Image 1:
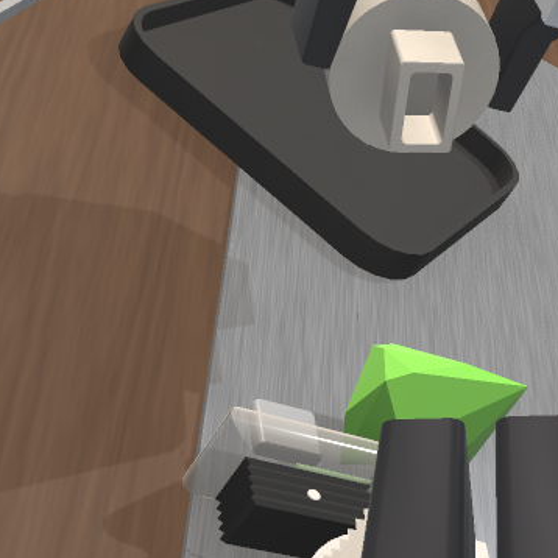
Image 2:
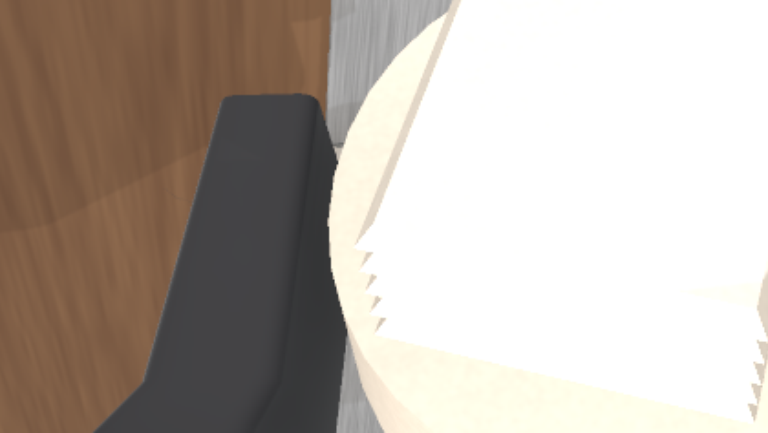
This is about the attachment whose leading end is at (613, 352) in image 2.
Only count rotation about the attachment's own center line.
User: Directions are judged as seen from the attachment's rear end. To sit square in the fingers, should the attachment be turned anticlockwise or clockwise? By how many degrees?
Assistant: Anticlockwise, 14.2°
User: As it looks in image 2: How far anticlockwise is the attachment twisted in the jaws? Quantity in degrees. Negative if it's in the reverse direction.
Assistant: -14.2
